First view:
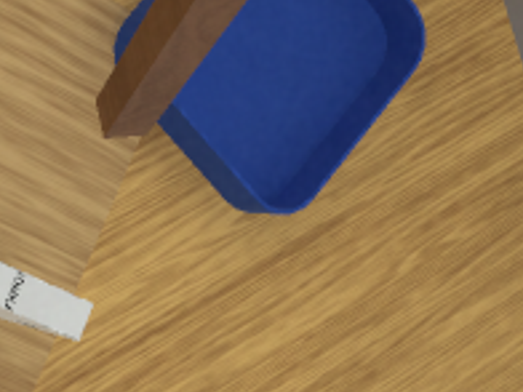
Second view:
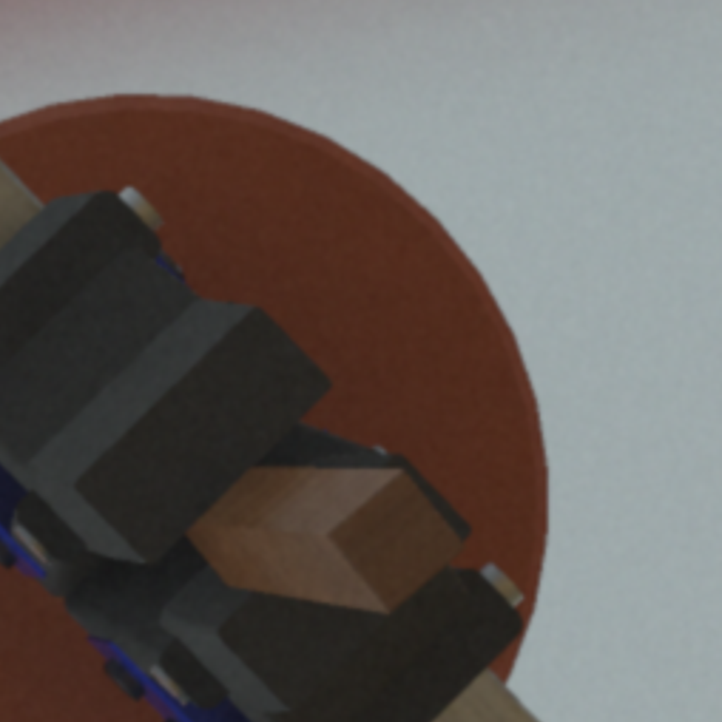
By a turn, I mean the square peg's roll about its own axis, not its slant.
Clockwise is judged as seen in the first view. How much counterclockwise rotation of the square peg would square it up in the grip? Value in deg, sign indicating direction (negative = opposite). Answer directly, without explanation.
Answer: -5
